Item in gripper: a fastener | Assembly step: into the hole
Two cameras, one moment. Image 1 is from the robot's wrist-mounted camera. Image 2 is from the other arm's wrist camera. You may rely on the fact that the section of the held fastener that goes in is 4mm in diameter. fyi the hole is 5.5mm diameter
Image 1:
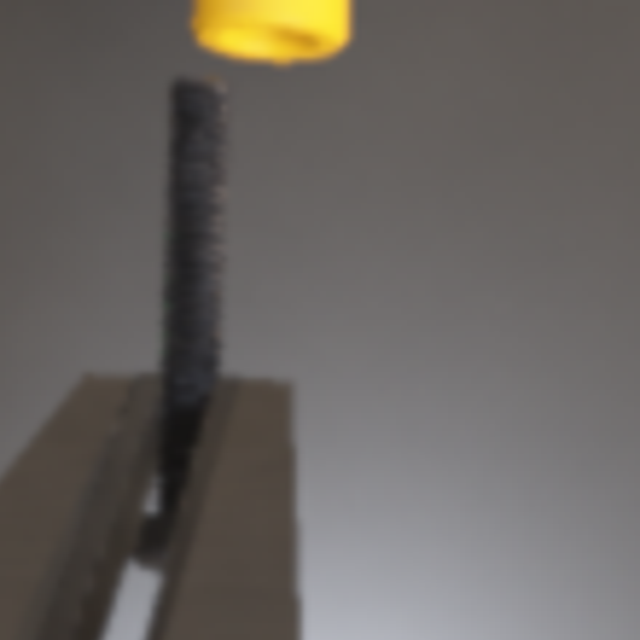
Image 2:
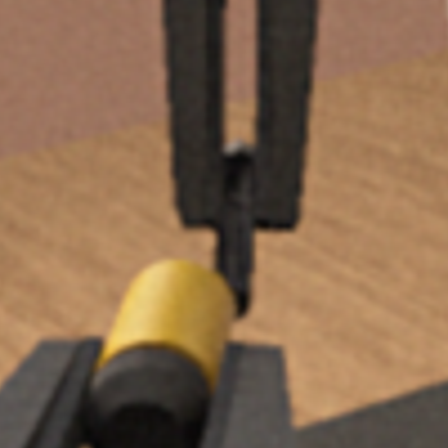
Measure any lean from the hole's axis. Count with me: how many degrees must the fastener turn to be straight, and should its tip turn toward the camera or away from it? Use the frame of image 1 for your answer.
9 degrees, toward the camera.

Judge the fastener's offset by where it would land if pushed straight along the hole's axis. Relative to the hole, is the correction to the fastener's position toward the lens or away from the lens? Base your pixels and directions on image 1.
Toward the lens

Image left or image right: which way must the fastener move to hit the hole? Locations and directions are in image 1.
Image right

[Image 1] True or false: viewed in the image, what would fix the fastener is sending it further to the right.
True
